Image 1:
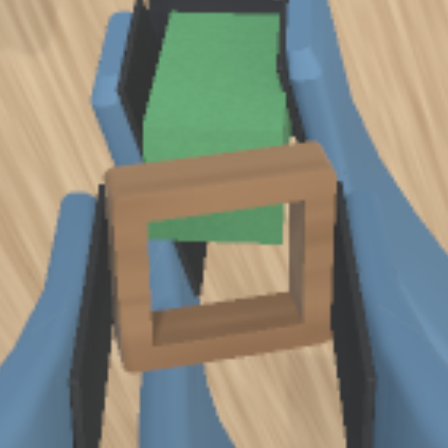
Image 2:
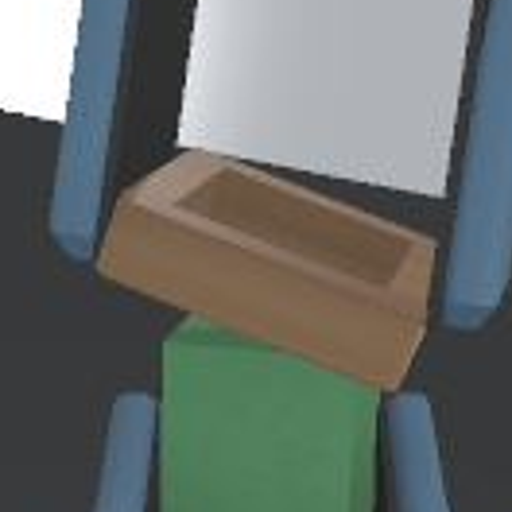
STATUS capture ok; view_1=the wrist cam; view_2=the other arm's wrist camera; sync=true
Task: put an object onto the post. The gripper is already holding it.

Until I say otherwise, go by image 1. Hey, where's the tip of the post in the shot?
(213, 187)
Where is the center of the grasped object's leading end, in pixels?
(215, 242)
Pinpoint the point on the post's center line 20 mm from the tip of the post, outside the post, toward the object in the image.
(193, 313)
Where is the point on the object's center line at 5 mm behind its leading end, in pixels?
(226, 272)
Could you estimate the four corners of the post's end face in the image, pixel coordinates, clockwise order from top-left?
(142, 126), (283, 131), (281, 244), (147, 239)
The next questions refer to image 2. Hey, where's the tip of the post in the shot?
(278, 325)
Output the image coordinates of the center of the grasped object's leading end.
(273, 296)
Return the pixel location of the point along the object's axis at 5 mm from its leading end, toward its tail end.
(297, 232)
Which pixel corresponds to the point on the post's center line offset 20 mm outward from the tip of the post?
(289, 54)
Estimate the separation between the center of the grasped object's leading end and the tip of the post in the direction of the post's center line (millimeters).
3.4 mm
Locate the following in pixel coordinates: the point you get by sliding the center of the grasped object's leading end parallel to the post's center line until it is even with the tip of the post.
(271, 342)
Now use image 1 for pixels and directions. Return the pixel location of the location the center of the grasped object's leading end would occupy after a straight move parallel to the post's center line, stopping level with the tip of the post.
(218, 223)
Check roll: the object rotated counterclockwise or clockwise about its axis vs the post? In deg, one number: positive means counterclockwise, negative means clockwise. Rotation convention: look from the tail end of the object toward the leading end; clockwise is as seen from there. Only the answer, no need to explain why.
0
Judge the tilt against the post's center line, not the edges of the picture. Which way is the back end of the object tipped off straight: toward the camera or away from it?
The back end is tipped toward the camera.
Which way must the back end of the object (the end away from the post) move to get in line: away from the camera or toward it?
Away from the camera
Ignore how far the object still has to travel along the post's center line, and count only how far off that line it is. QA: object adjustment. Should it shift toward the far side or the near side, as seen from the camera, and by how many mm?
Near side, 4.3 mm
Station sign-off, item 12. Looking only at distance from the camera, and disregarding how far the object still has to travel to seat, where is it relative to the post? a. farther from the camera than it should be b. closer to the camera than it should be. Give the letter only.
a
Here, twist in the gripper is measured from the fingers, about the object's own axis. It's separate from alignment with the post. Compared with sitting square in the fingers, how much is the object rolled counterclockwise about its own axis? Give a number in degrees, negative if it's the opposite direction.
0
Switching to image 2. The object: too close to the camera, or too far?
Too close
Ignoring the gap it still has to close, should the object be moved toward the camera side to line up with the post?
No
